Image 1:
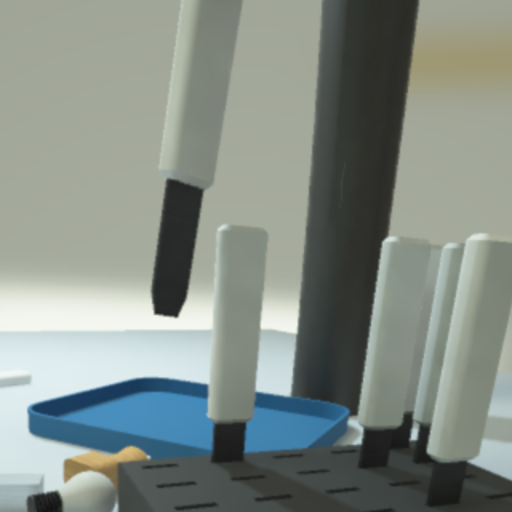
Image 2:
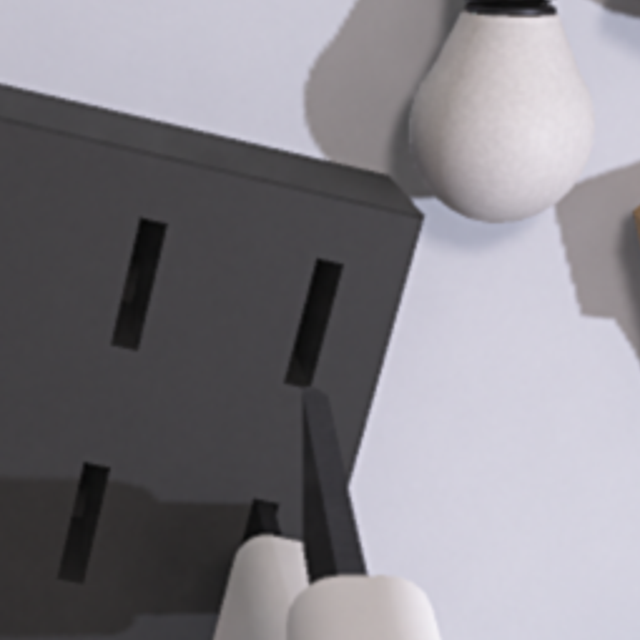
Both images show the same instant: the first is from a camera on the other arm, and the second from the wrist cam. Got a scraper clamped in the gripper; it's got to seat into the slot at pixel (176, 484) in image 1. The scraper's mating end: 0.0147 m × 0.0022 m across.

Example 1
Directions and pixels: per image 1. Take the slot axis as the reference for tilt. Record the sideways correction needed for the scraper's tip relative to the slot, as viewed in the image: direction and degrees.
Right, 7°

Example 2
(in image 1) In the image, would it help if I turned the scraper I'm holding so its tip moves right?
Yes

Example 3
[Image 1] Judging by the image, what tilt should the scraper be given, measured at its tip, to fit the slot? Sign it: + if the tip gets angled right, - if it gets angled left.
7°

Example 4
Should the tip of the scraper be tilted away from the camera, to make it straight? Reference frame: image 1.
Yes

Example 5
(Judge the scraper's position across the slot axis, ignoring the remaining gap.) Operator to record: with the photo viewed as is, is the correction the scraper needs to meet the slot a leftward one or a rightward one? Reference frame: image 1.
Rightward

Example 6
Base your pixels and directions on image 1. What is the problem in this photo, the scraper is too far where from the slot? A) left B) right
A

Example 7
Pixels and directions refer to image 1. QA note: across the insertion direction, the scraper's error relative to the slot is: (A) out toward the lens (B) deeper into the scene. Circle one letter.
B

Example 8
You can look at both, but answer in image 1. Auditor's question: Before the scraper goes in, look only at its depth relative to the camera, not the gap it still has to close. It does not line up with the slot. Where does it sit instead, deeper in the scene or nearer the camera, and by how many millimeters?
Deeper in the scene, 13 mm

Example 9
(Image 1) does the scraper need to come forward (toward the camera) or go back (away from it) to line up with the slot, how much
forward, 13 mm
